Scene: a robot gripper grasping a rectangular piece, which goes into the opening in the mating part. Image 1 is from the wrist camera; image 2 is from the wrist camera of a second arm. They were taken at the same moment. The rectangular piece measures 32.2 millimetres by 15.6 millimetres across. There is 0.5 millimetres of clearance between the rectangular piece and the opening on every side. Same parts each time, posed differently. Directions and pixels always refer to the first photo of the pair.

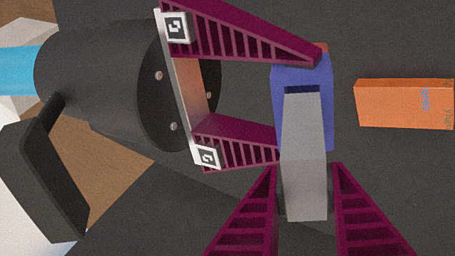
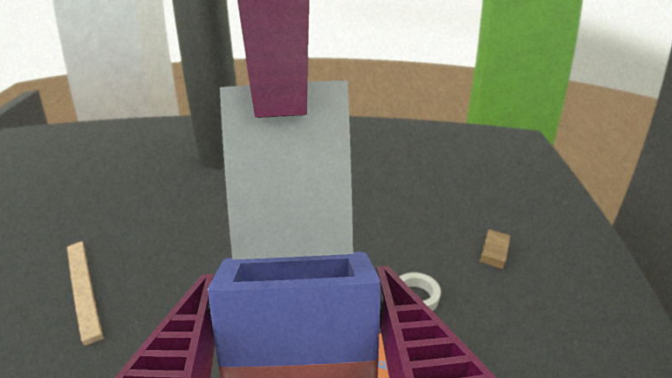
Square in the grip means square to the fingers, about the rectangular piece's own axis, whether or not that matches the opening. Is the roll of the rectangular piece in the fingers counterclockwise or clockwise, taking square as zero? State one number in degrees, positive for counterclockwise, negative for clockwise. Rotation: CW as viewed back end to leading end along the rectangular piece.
0

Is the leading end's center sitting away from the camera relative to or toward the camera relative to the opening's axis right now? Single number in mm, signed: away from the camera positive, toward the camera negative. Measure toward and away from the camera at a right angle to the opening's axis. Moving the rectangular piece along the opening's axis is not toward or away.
0.0

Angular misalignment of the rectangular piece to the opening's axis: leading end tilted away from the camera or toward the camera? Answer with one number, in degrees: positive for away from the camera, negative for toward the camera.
0

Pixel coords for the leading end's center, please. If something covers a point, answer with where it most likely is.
(304, 123)

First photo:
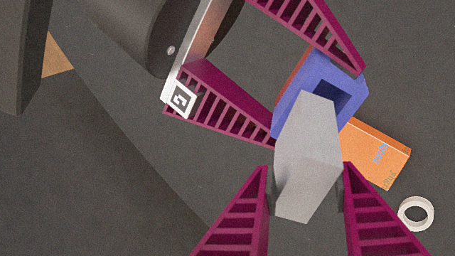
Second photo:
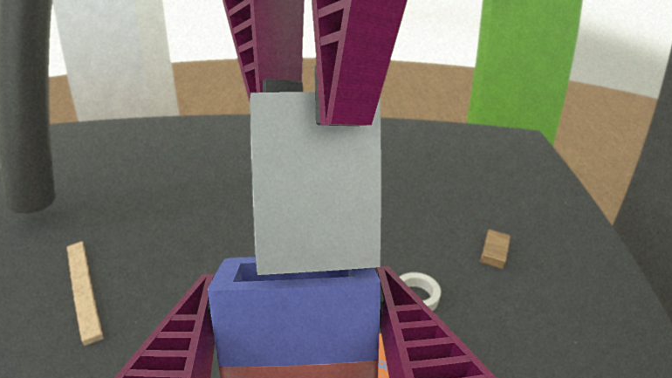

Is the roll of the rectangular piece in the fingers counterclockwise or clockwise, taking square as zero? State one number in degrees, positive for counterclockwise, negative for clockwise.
-26

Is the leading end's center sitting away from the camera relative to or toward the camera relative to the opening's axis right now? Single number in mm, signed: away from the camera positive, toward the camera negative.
2.8

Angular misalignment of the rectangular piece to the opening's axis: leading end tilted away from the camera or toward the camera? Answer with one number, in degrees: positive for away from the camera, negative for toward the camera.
-2

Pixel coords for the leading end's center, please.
(303, 123)

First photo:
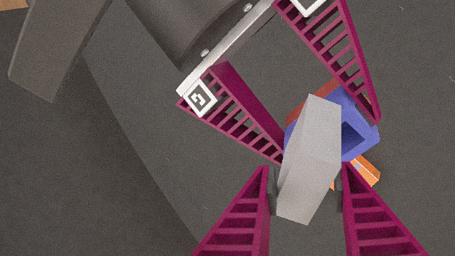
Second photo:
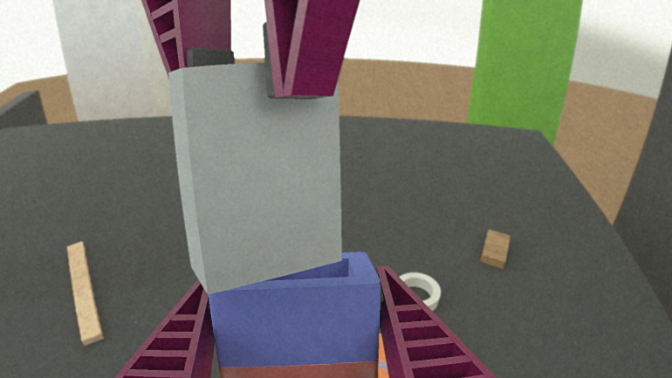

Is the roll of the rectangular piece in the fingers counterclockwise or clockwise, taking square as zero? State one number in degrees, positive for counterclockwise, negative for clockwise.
-24

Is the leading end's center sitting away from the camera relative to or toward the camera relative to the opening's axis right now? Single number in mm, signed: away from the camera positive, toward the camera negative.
-20.2

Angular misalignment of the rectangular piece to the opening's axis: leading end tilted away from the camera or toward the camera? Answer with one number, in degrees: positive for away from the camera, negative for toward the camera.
5

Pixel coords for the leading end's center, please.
(312, 127)

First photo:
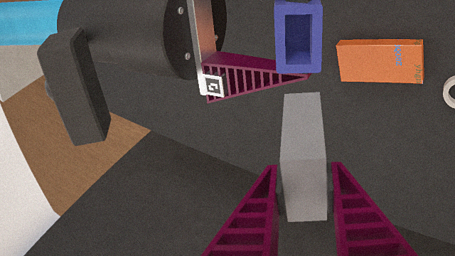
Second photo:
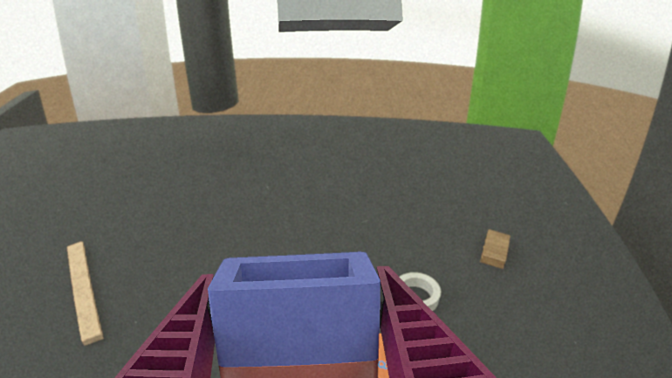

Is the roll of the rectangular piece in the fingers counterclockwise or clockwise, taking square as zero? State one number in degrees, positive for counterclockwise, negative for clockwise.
0

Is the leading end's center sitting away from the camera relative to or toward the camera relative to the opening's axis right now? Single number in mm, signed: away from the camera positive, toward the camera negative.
15.2

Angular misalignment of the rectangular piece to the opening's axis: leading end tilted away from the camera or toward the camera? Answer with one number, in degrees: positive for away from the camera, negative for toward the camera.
0

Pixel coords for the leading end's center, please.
(304, 123)

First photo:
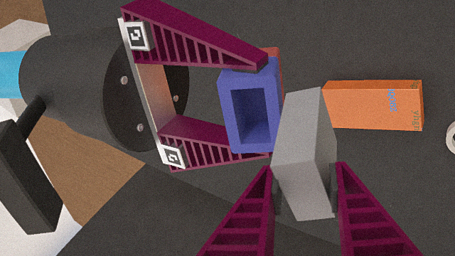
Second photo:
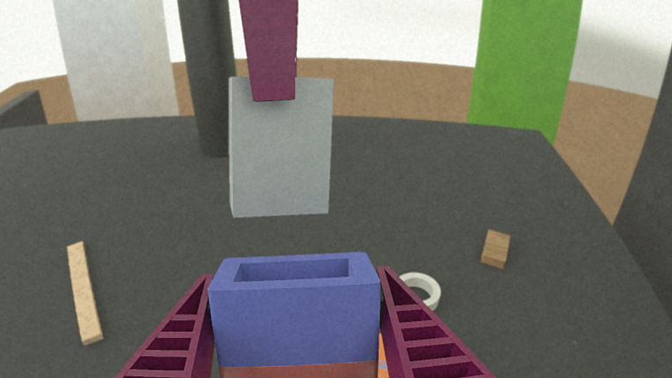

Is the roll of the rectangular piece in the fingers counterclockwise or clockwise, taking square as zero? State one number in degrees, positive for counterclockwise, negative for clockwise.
13

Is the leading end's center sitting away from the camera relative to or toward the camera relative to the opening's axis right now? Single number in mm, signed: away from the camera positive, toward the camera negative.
-10.3

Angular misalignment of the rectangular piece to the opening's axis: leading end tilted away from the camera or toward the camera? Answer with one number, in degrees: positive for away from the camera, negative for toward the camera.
-5

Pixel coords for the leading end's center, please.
(312, 118)
